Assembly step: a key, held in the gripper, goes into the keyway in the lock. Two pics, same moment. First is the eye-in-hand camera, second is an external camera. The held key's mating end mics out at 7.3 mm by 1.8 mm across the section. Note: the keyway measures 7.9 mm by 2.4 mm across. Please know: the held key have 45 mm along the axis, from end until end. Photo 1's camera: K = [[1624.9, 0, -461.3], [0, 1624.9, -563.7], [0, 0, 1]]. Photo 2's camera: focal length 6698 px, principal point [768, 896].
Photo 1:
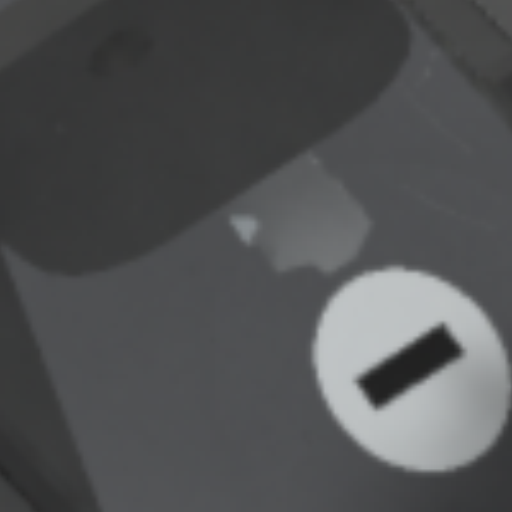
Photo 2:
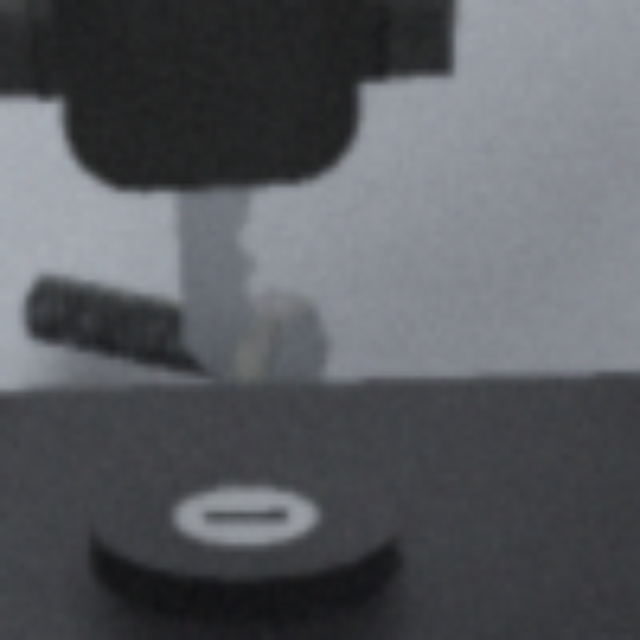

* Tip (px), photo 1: [332, 253]
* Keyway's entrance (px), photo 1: [409, 366]
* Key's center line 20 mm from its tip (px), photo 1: [231, 153]
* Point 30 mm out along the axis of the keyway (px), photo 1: [256, 238]
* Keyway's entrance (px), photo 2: [245, 516]
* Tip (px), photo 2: [224, 369]
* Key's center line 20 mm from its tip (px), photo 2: [214, 164]
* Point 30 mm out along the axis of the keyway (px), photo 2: [240, 214]
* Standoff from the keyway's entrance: 15.8 mm
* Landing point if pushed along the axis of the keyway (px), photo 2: [227, 527]
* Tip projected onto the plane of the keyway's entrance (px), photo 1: [406, 319]
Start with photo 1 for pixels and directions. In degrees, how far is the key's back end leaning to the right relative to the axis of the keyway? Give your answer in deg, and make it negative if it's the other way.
2
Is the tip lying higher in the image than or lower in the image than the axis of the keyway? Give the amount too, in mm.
3.0 mm higher
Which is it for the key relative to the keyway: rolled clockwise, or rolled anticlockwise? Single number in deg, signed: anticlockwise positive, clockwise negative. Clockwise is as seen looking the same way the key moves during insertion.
0
